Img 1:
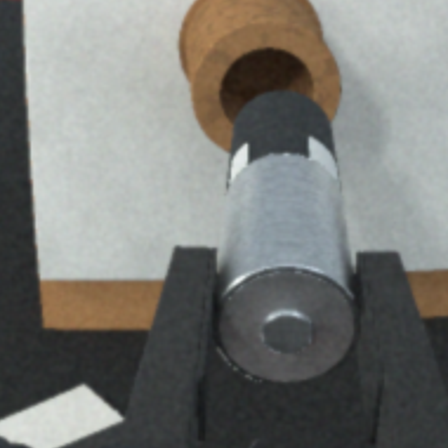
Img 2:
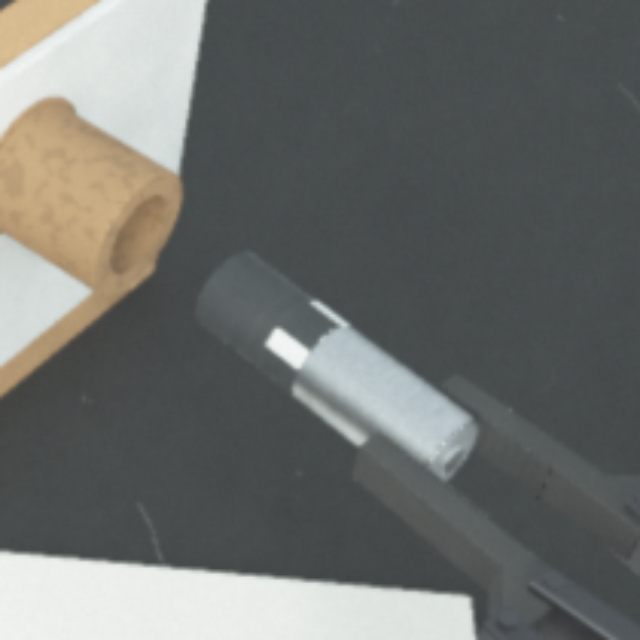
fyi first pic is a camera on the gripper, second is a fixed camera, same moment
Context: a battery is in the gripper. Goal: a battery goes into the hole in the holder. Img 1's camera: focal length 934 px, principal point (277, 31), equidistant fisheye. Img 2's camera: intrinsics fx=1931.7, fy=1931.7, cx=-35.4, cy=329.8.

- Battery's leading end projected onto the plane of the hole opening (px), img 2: (138, 234)
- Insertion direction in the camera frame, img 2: [-0.74, -0.50, 0.44]
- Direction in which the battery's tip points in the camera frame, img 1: [0.00, -0.28, 0.96]
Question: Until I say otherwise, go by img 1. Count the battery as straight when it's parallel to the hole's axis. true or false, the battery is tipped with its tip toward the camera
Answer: false
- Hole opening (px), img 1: (267, 92)
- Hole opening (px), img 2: (138, 234)
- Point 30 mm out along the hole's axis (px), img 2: (235, 294)
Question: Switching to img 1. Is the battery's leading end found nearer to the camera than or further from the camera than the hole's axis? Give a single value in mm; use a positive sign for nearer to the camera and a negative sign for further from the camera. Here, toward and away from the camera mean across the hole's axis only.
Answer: 0
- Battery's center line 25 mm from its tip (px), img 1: (283, 189)
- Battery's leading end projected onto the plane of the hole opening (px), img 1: (267, 91)
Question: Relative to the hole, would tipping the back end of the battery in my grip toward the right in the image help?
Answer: Yes
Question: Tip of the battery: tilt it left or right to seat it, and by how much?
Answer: Left by 7°
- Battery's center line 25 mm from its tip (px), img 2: (301, 345)
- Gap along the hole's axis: 27 mm
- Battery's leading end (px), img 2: (224, 287)
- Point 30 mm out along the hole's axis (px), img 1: (284, 144)
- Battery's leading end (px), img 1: (282, 137)
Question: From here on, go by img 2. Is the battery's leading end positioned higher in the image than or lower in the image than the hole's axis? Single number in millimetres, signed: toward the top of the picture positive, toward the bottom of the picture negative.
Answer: 0
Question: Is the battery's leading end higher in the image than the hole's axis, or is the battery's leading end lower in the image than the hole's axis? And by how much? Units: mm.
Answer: 0 mm
